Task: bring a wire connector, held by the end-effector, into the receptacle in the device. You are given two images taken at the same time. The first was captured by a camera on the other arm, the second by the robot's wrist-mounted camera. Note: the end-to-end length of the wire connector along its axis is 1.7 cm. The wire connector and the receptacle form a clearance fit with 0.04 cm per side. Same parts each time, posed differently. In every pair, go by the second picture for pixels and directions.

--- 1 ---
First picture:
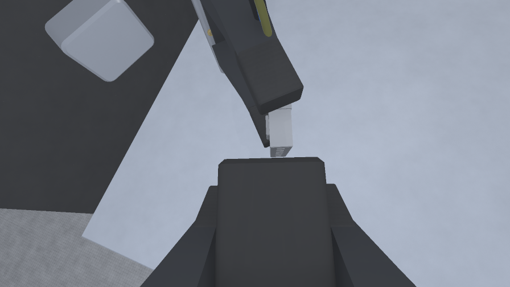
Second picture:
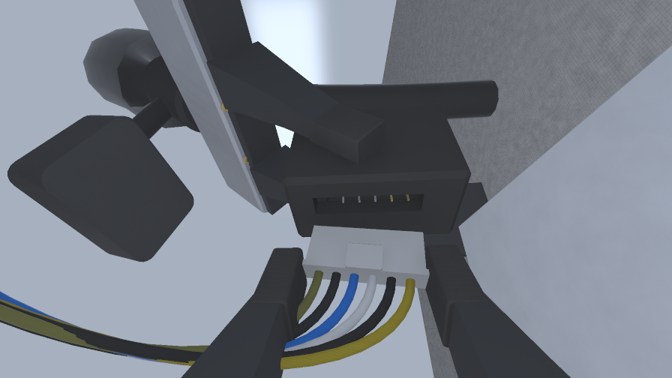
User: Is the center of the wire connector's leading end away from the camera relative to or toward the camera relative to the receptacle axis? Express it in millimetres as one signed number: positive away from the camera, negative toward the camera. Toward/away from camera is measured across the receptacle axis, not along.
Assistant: 8.4

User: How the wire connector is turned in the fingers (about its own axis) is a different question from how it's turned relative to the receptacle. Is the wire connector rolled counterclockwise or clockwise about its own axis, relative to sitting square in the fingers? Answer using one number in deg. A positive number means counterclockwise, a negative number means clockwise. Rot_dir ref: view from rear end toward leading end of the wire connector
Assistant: 0

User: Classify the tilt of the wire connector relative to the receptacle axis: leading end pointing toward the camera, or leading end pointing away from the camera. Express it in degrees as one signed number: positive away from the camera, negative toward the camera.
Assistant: 1

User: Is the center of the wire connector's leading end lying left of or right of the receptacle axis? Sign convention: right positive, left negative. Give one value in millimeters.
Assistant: -0.8
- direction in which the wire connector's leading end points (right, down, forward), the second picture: [0.14, -0.70, 0.70]
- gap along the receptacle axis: 7.6 mm

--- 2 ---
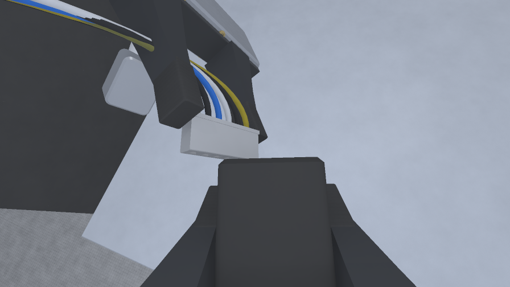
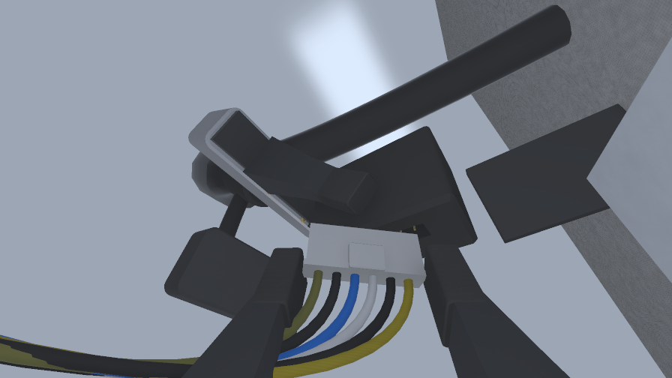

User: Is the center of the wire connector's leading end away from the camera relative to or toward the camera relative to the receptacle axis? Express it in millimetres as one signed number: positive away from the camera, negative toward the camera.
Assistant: -16.5

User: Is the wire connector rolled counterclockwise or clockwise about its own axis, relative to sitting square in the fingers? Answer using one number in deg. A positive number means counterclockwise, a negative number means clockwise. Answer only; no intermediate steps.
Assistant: -13

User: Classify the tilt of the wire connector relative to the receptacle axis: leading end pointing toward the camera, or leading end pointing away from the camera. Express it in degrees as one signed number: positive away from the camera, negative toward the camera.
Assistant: 0

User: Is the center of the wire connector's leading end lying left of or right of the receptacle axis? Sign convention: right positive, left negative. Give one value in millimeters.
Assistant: -7.5
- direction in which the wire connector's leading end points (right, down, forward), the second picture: [0.03, -0.71, 0.70]
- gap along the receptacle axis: 6.5 mm

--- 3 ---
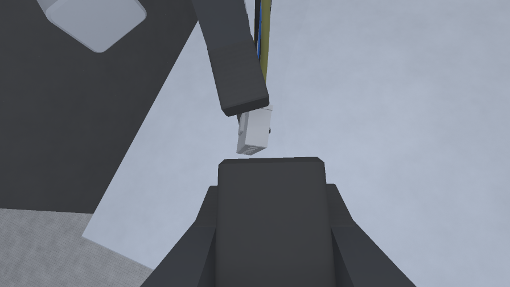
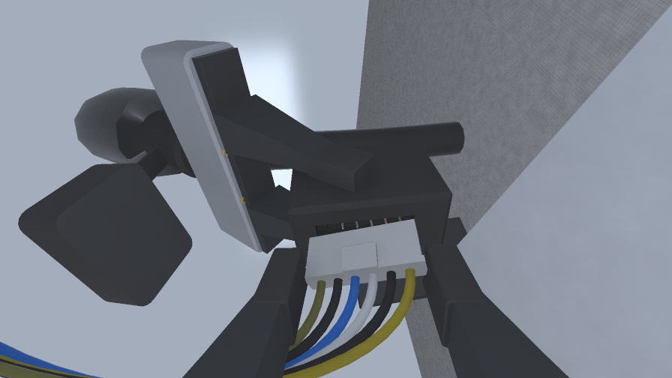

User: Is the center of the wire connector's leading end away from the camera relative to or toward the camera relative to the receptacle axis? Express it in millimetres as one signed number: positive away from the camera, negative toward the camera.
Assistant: -5.9

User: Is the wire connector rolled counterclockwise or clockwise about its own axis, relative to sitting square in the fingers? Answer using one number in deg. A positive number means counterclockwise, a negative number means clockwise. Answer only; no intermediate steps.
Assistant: 14

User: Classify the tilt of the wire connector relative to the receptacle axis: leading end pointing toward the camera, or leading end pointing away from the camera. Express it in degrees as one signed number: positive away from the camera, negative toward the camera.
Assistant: -8

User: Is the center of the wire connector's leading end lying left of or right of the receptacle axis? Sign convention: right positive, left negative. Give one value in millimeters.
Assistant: -1.5
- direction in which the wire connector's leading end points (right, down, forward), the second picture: [0.03, -0.71, 0.70]
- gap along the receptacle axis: 8.6 mm

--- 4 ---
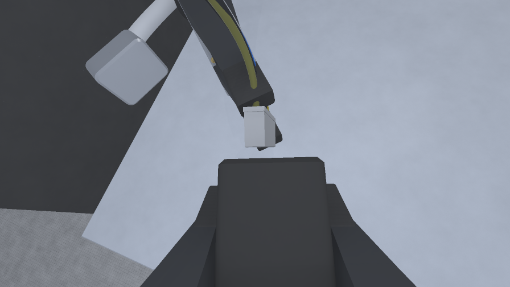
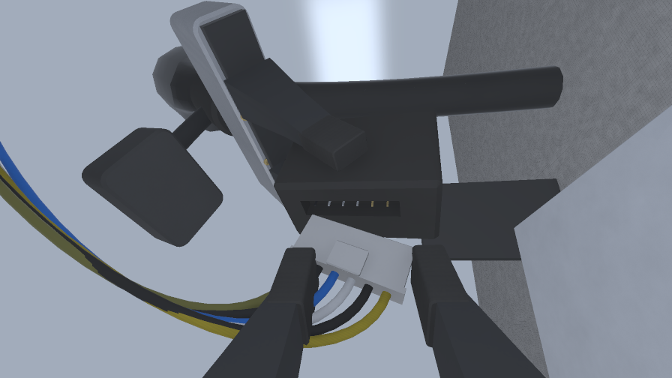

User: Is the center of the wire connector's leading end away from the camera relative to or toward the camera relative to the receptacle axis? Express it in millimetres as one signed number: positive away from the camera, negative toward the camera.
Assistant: -1.2

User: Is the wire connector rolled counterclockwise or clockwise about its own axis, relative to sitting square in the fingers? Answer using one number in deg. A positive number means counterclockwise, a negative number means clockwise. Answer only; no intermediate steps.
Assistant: 0

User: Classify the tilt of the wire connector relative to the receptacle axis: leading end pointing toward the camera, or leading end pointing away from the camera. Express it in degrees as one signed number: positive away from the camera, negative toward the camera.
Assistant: -4

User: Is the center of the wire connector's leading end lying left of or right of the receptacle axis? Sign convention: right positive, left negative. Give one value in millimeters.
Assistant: 6.3
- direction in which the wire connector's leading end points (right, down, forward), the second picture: [0.41, -0.71, 0.57]
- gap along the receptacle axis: 12.5 mm

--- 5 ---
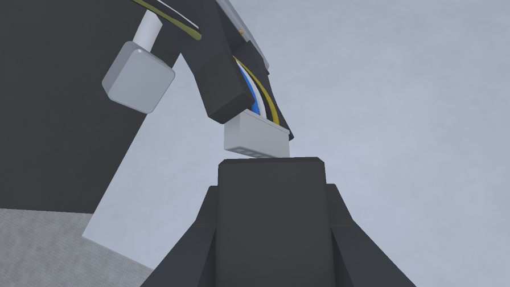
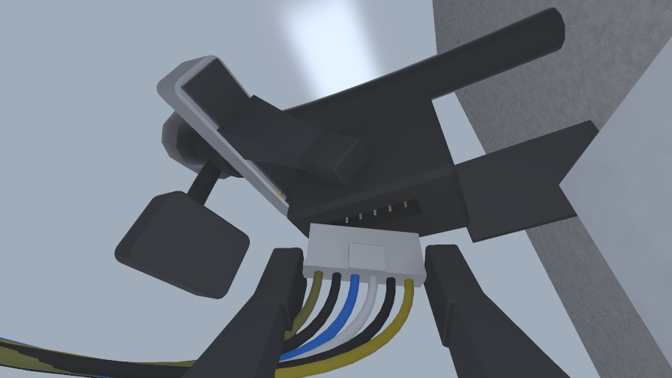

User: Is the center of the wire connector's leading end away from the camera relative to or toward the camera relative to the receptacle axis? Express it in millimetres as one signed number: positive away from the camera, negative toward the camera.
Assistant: 0.8

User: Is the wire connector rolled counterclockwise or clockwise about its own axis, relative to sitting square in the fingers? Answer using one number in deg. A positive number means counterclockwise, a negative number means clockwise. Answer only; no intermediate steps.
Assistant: -11

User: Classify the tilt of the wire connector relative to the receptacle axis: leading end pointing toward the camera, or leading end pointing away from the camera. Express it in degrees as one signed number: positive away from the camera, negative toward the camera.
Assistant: 0

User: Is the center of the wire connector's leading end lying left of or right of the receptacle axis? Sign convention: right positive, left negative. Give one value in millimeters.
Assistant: -2.0
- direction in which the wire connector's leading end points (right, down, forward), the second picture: [0.04, -0.73, 0.68]
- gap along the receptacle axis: 6.0 mm
